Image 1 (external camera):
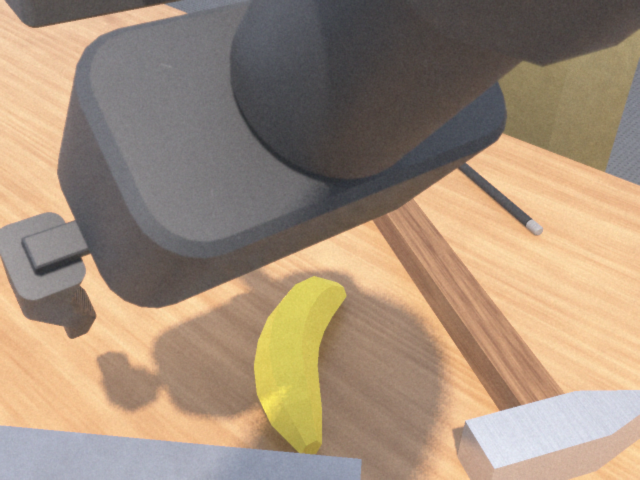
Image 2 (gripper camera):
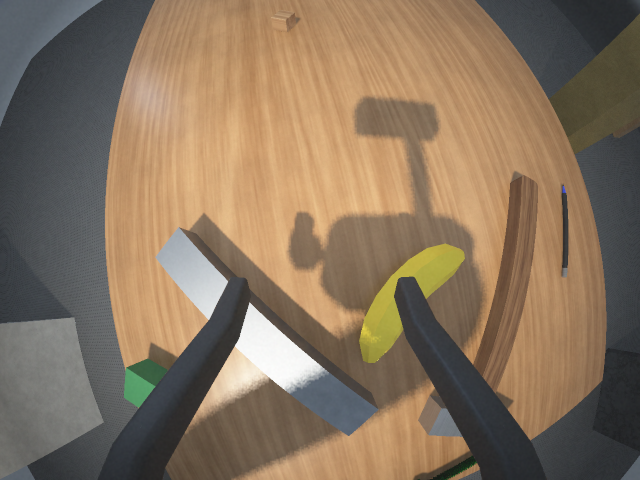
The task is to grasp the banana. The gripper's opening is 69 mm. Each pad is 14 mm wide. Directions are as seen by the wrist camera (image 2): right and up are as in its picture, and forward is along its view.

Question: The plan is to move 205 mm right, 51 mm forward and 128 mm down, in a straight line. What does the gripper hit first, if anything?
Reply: The hammer

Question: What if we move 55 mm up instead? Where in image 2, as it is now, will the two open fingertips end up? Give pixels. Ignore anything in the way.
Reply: [250, 171] and [394, 171]
